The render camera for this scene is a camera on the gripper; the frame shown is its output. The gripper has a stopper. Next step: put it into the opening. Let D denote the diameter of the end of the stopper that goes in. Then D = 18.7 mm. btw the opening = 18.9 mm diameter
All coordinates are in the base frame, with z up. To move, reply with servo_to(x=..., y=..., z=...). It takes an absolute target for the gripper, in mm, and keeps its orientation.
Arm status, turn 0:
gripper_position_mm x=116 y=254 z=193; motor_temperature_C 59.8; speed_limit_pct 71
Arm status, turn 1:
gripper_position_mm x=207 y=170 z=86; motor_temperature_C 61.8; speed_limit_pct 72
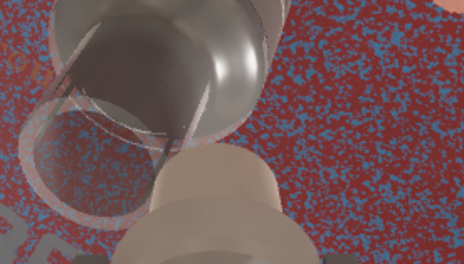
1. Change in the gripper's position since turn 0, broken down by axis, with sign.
x=91 y=-84 z=-107
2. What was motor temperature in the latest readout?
61.8 C
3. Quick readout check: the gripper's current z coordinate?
86
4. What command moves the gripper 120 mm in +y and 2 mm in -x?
servo_to(x=205, y=290, z=86)
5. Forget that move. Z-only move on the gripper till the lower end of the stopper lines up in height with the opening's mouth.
servo_to(x=207, y=170, z=83)
